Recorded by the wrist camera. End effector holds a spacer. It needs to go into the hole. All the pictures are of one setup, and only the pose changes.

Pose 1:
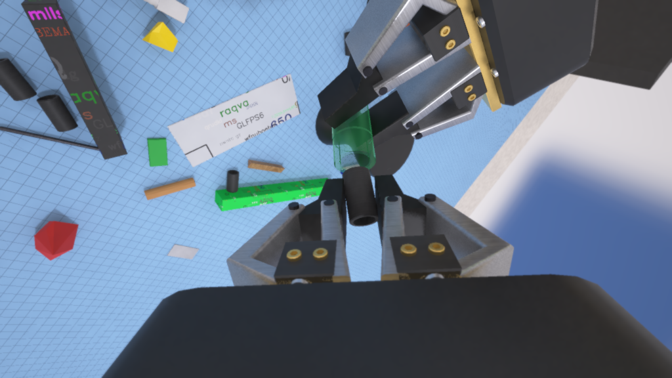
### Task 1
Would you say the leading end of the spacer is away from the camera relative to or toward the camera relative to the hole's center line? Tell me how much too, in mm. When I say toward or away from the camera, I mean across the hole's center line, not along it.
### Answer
Toward, 2.5 mm
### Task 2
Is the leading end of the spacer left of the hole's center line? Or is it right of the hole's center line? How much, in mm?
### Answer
Left, 0.1 mm
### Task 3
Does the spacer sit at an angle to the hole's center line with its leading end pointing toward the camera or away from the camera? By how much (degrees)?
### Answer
0 degrees
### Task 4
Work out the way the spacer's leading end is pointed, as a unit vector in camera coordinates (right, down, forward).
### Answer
[-0.12, -0.87, 0.47]
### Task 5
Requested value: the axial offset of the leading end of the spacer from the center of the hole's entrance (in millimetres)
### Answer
8.7 mm

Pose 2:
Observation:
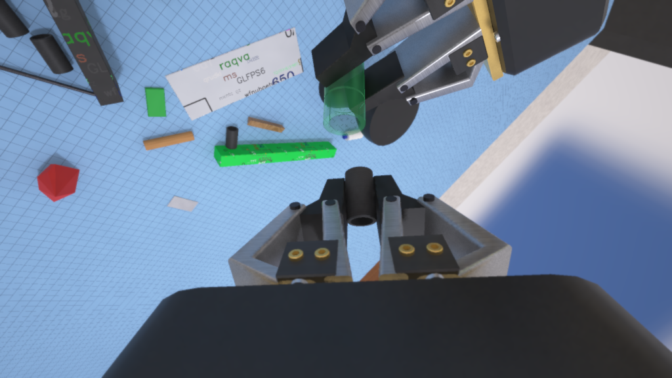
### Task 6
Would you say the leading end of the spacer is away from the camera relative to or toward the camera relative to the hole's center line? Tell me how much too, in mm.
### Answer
Away, 5.7 mm
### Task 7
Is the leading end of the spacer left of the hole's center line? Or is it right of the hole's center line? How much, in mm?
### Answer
Right, 7.9 mm
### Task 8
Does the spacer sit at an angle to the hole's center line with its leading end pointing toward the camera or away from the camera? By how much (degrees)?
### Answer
Away, 7 degrees
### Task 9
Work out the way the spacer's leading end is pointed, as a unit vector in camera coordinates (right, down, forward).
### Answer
[-0.02, -0.89, 0.46]
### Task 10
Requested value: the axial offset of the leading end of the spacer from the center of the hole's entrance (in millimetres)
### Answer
27.4 mm

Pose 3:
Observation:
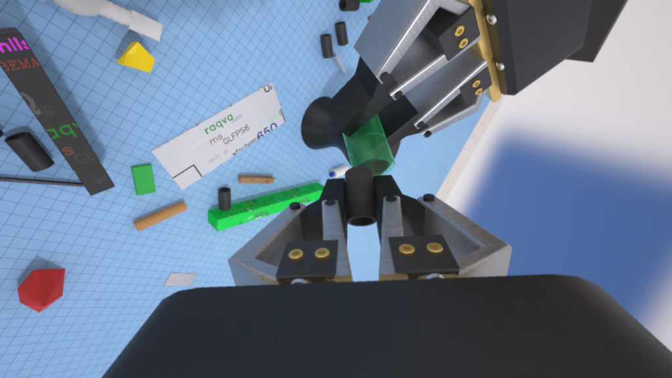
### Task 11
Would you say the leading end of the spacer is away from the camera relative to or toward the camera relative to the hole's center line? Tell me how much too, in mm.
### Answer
Toward, 5.0 mm
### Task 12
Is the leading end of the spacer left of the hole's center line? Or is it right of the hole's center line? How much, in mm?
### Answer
Left, 8.8 mm
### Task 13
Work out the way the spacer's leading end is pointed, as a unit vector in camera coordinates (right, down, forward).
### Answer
[-0.02, -0.89, 0.46]
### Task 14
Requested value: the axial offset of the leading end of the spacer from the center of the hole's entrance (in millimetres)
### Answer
2.7 mm

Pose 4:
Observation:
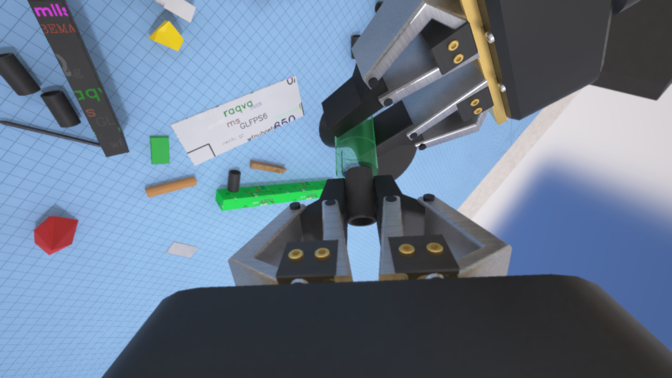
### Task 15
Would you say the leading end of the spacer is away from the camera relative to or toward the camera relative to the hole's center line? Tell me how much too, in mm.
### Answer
Toward, 3.8 mm
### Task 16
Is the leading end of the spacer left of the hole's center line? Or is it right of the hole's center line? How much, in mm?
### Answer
Right, 0.9 mm
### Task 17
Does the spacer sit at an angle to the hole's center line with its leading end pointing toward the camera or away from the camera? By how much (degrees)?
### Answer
0 degrees
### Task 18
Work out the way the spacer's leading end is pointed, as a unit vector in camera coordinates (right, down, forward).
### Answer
[-0.02, -0.89, 0.46]
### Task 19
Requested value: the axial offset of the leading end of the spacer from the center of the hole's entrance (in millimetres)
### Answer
2.9 mm

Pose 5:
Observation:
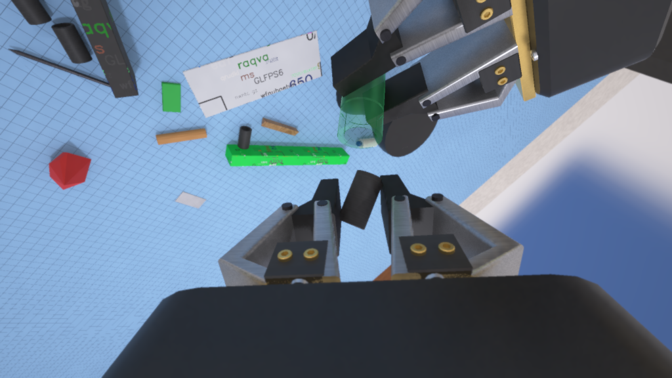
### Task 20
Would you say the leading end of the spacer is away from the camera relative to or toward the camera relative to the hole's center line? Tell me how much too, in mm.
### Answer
Away, 8.4 mm
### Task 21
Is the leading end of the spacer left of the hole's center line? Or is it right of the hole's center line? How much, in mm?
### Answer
Right, 7.0 mm
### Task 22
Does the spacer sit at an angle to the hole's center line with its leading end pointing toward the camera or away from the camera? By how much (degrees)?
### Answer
Toward, 14 degrees
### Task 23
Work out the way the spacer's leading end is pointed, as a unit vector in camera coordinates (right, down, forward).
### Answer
[0.38, -0.92, 0.10]
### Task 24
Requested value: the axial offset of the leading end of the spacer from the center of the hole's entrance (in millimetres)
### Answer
17.6 mm

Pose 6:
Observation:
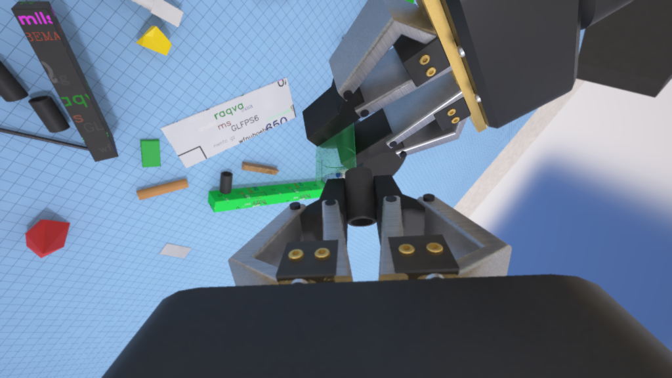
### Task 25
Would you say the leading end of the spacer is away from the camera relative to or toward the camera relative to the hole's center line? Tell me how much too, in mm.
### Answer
Toward, 7.9 mm
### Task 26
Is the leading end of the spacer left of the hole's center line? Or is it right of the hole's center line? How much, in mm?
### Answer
Right, 12.4 mm
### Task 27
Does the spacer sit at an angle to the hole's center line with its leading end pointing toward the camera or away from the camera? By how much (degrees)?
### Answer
Toward, 1 degree
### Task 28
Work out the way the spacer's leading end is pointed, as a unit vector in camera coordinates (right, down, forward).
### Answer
[-0.02, -0.90, 0.43]
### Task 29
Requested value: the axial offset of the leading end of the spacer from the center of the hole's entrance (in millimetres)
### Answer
0.3 mm

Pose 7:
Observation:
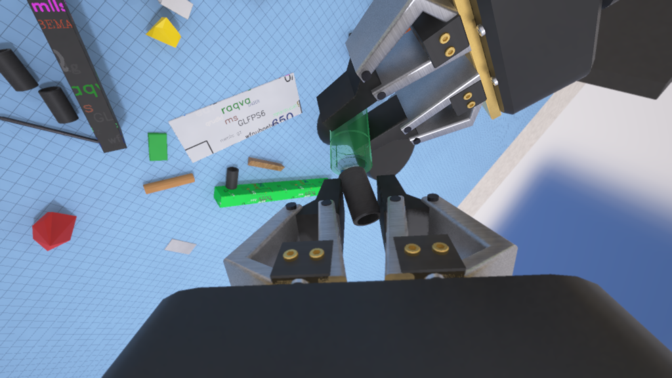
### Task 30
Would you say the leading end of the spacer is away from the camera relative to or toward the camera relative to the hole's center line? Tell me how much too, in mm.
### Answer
Toward, 2.6 mm
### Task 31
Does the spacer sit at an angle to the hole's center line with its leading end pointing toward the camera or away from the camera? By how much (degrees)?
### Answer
Away, 2 degrees
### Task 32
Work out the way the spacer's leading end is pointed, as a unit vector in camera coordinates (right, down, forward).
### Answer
[-0.27, -0.83, 0.49]
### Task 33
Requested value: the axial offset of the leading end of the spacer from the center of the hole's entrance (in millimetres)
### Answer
7.0 mm

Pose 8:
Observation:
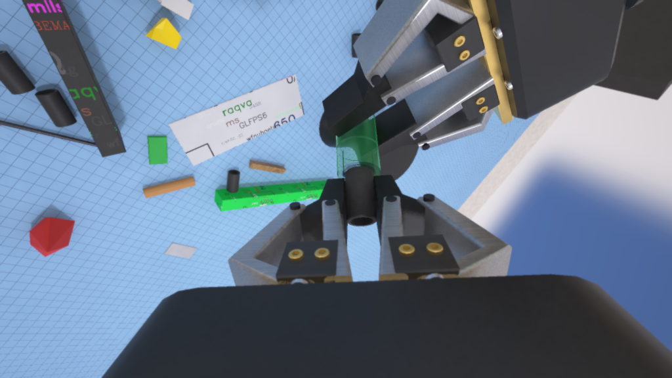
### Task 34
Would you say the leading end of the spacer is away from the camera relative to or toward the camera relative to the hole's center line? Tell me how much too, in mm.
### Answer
0.0 mm
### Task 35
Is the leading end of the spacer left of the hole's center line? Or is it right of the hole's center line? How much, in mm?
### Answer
0.0 mm
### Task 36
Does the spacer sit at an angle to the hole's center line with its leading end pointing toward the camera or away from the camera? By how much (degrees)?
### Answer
0 degrees
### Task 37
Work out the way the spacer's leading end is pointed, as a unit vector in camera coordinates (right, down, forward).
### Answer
[-0.02, -0.89, 0.46]
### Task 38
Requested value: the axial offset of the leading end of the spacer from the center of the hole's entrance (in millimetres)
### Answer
0.1 mm
